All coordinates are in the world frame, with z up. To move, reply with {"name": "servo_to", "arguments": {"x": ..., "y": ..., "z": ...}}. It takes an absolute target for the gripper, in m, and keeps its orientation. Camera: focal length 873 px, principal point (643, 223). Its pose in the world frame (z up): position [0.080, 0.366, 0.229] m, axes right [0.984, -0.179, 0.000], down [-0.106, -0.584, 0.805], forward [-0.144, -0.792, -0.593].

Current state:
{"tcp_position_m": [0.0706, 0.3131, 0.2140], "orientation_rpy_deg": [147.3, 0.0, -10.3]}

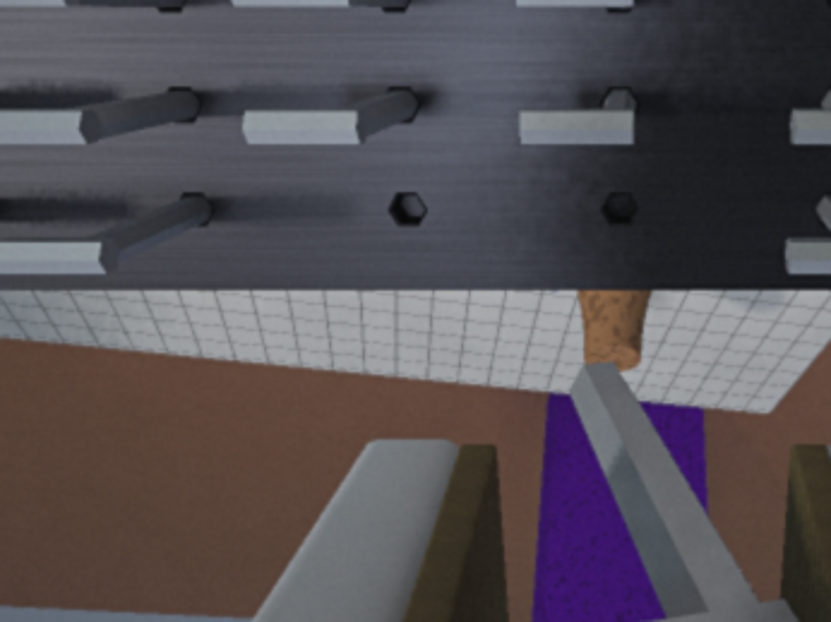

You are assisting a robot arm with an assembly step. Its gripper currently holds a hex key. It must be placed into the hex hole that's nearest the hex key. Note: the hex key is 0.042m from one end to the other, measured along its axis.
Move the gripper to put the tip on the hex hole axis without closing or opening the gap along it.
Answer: {"name": "servo_to", "arguments": {"x": 0.0703, "y": 0.3118, "z": 0.2151}}

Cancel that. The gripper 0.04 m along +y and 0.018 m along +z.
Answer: {"name": "servo_to", "arguments": {"x": 0.0706, "y": 0.3531, "z": 0.2320}}
